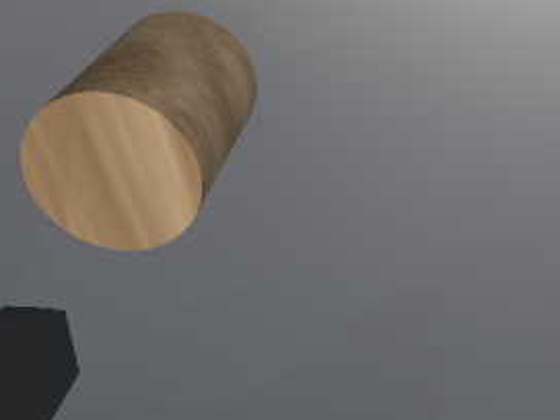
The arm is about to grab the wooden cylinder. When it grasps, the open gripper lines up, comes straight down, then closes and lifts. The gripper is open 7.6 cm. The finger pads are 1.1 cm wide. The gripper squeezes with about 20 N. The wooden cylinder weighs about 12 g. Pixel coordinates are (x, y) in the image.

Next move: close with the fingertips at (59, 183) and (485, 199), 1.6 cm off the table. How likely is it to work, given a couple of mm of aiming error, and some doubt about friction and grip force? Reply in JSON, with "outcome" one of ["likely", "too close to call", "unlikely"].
{"outcome": "unlikely"}
